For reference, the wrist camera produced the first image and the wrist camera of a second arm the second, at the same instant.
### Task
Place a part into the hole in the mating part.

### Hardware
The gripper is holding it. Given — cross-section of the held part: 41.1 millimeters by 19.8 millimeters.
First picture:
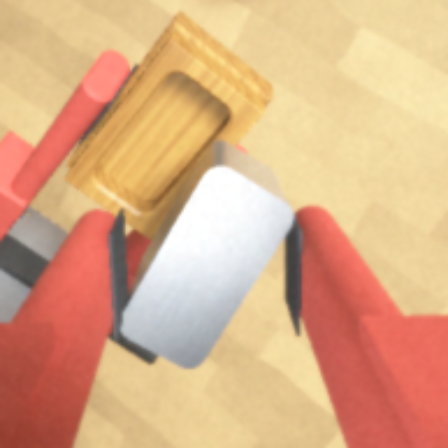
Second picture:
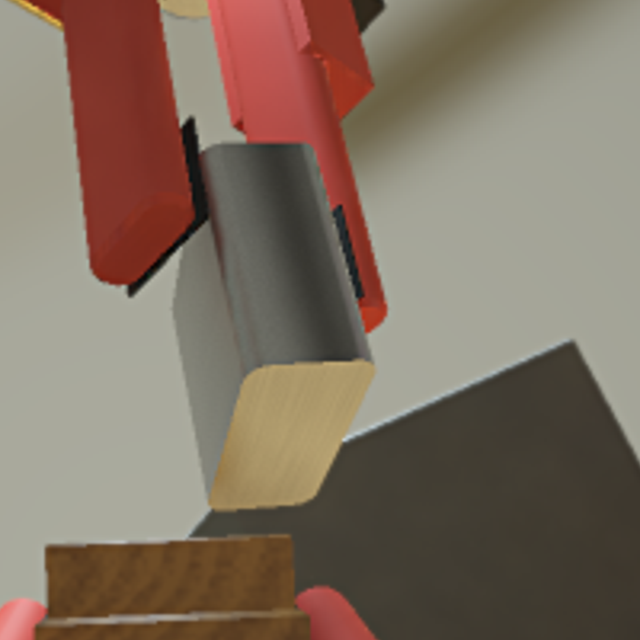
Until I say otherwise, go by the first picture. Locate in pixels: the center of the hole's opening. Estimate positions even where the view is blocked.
(159, 148)

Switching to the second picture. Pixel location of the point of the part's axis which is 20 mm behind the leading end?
(260, 343)

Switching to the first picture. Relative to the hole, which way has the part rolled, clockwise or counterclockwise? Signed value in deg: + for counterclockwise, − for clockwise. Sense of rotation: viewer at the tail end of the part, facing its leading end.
+8

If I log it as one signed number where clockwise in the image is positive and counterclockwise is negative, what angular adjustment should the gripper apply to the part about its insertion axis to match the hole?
8°

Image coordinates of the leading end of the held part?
(207, 221)

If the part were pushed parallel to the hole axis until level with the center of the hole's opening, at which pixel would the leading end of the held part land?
(213, 186)

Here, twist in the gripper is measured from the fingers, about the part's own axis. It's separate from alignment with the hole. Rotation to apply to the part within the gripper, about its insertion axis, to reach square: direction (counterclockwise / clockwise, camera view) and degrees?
counterclockwise, 32°

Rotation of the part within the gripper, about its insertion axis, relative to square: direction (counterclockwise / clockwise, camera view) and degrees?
clockwise, 32°

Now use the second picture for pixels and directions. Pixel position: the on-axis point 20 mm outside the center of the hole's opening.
(164, 448)

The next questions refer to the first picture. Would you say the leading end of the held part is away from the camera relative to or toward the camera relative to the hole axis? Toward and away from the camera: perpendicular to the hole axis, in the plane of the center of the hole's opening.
away

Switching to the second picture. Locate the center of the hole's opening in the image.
(169, 572)

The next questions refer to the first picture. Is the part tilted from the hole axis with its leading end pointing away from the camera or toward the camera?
away

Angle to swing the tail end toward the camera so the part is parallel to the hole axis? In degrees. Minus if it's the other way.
-16

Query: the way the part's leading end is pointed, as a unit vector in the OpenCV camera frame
[0.02, -0.24, 0.97]

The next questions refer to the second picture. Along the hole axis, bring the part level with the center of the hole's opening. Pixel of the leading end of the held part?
(290, 568)

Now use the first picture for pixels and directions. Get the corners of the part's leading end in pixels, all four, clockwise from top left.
(214, 134), (281, 173), (200, 303), (136, 267)

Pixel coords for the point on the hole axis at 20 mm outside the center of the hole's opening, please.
(148, 179)

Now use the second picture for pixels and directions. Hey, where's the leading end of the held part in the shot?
(283, 444)

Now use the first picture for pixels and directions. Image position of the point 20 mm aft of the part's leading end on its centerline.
(206, 242)

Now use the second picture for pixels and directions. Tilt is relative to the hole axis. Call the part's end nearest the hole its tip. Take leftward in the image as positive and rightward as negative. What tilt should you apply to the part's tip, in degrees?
7°
